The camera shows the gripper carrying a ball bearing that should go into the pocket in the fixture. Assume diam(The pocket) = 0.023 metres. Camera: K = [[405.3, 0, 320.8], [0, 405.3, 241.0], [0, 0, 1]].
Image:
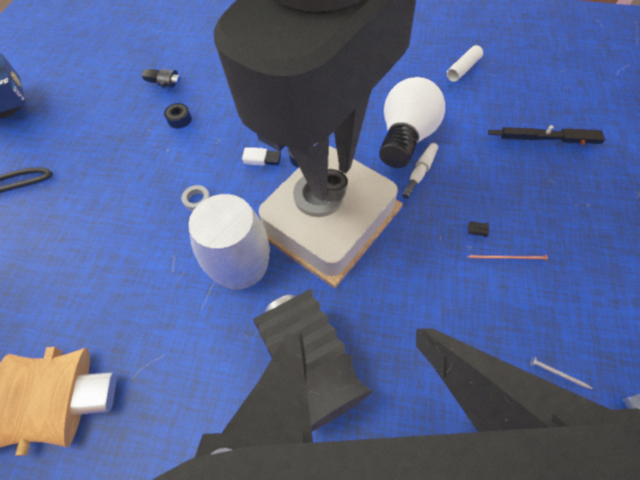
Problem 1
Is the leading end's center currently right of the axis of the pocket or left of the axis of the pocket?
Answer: right
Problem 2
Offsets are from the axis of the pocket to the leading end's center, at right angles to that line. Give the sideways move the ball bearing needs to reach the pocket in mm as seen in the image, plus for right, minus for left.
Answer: -8.5 mm
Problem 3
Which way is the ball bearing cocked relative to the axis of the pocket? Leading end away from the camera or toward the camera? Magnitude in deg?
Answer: toward, 8.6°
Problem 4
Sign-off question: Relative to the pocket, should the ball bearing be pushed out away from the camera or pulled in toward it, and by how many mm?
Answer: Out away from the camera, 1.7 mm
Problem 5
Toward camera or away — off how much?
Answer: 1.7 mm toward the camera.
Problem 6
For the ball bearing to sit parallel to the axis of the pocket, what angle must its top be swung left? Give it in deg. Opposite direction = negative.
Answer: 7.5
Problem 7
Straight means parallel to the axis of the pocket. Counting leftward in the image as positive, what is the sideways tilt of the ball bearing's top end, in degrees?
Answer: -7.5°
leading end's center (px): [330, 190]
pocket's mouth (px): [318, 191]
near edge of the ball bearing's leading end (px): [331, 201]
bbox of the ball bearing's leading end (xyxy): [314, 179, 345, 201]
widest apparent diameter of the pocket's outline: 32 px
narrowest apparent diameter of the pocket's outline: 26 px
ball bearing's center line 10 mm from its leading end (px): [332, 179]
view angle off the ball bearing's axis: 46.0°
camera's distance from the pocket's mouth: 29.3 cm
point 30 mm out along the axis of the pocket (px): [317, 164]
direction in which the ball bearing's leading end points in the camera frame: [-0.11, 0.61, 0.78]
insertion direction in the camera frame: [0.02, 0.49, 0.87]
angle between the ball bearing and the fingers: 14.7°
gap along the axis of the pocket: 4.0 mm
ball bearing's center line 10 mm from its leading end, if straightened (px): [330, 181]
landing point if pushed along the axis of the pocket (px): [330, 193]
